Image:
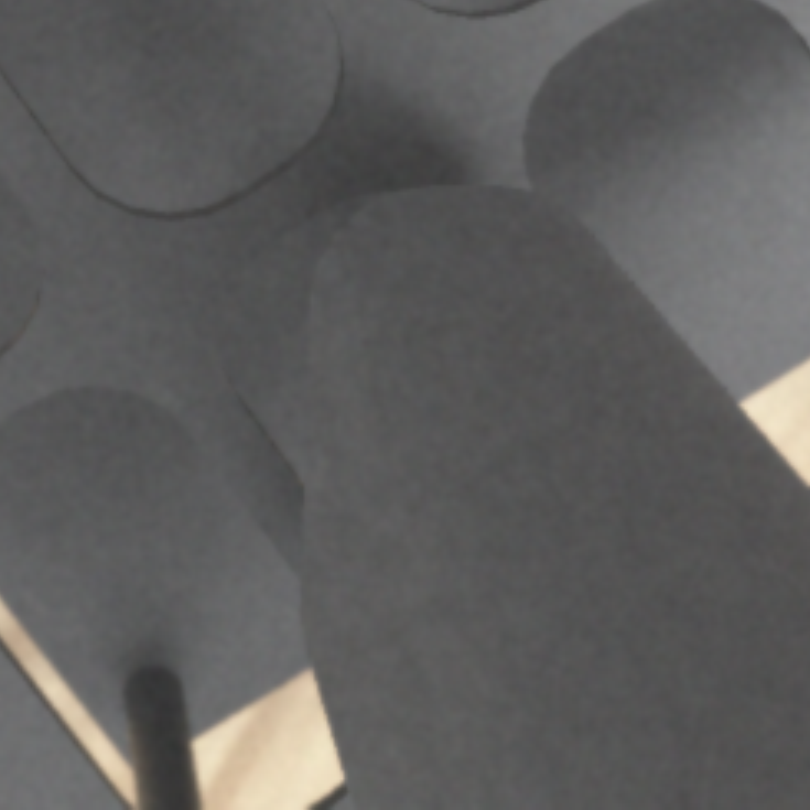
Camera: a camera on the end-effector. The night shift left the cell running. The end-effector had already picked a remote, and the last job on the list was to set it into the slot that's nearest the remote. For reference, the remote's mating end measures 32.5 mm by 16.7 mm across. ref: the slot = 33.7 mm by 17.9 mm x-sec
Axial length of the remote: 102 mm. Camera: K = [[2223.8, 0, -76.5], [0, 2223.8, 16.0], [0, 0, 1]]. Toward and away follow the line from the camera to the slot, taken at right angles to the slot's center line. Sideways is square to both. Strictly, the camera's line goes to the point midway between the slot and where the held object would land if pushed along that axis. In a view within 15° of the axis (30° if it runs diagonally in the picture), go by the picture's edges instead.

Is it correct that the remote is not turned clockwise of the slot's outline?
No

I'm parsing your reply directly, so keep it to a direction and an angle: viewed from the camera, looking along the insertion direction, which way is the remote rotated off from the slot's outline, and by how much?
clockwise 35°

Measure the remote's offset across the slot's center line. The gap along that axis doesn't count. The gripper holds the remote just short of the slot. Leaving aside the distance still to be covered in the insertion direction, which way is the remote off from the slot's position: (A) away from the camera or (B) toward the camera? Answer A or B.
B

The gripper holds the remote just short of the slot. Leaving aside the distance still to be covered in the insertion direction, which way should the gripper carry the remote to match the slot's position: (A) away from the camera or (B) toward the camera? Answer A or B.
A

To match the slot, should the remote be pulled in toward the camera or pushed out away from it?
Pushed out
